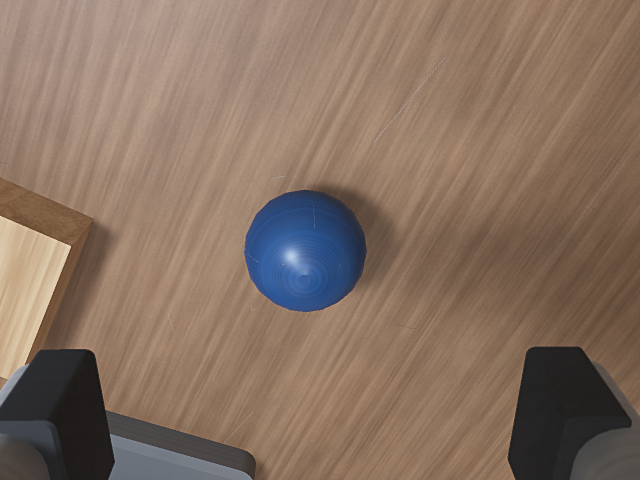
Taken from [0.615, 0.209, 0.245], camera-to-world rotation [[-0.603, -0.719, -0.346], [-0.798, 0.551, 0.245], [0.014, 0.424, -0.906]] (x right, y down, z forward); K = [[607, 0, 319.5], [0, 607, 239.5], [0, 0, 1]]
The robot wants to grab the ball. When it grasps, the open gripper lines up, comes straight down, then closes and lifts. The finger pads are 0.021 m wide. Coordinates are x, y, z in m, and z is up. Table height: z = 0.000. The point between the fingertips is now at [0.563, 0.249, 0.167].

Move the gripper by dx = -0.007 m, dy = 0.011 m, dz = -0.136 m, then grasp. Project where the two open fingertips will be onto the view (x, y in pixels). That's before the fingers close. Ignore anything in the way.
[209, 188] and [387, 188]

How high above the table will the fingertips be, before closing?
0.031 m

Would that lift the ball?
No
